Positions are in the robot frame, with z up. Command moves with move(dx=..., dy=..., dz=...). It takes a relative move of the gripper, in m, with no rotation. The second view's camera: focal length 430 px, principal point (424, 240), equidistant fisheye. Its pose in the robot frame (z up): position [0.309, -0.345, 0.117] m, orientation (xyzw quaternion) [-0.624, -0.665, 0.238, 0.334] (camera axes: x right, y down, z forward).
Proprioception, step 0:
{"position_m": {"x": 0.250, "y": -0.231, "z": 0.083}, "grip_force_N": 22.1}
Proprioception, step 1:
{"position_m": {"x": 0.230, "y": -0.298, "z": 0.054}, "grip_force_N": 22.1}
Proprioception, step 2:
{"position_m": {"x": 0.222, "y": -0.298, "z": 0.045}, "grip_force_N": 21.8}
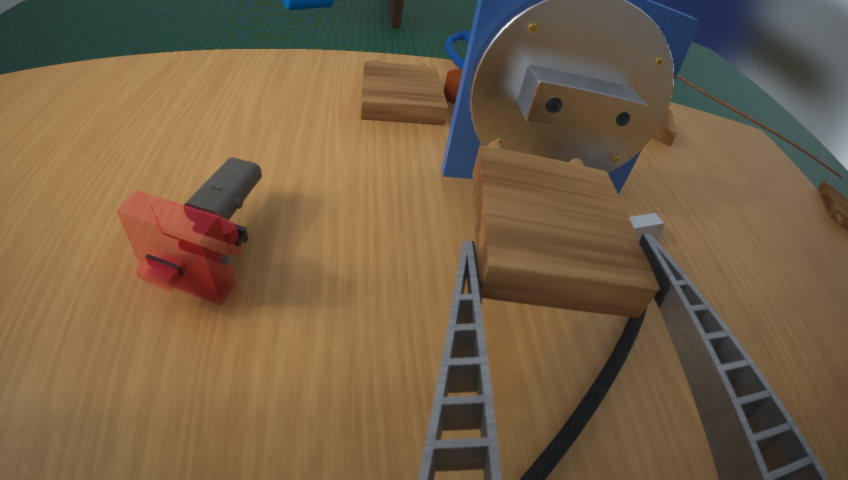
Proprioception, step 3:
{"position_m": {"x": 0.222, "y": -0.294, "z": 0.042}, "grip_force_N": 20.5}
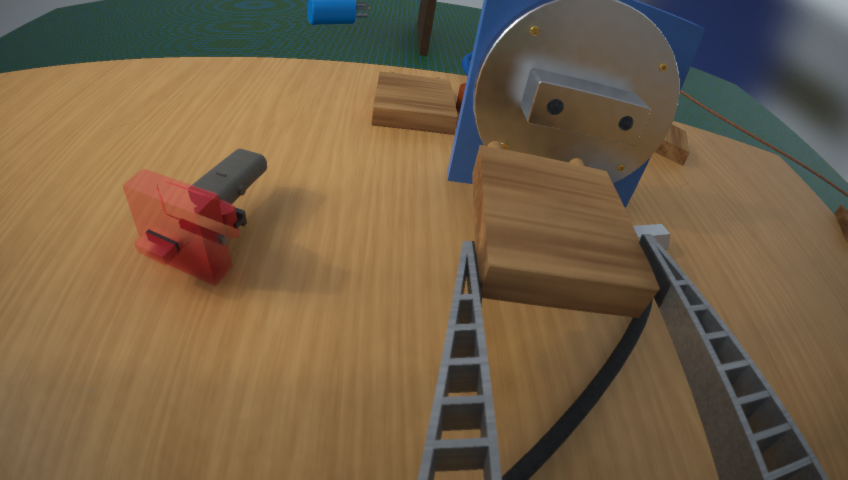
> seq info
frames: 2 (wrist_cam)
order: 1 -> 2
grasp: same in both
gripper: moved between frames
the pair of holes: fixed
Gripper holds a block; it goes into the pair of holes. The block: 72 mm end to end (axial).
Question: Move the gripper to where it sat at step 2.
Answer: move(dx=0.000, dy=-0.004, dz=0.003)
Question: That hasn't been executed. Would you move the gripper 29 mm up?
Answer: move(dx=0.000, dy=0.000, dz=0.029)
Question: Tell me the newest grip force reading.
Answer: 20.5 N
